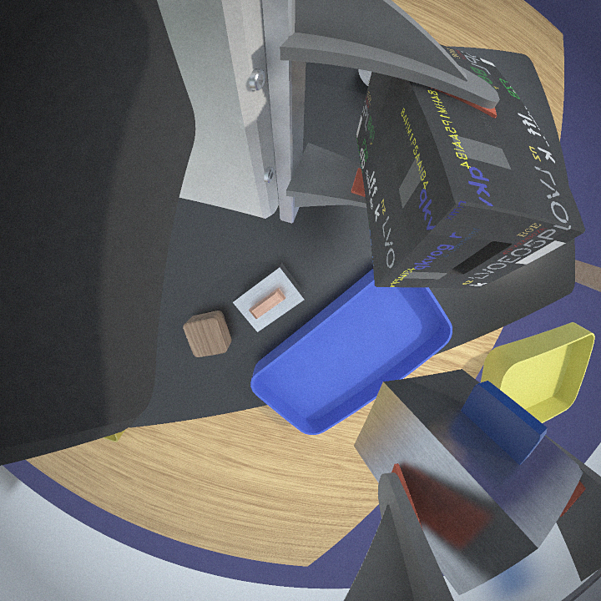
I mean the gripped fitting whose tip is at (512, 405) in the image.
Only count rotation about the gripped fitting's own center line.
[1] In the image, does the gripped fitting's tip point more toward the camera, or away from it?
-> Toward
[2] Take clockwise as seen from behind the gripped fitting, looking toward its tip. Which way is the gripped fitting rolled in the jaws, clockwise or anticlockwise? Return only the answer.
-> Clockwise
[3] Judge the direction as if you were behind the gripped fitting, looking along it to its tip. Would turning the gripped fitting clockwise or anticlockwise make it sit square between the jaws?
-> Anticlockwise
